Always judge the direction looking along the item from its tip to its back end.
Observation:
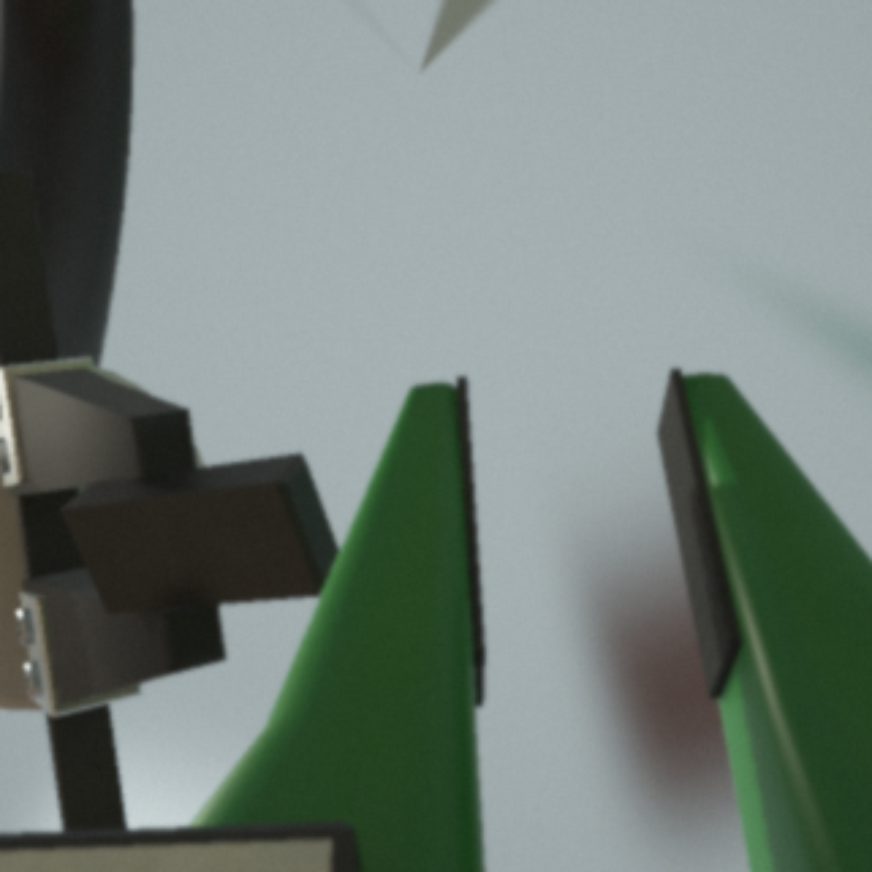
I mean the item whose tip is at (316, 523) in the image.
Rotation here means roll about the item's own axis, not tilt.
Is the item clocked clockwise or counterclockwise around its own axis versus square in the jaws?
Counterclockwise
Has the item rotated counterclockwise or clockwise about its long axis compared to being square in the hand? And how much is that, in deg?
Counterclockwise, 22.3°
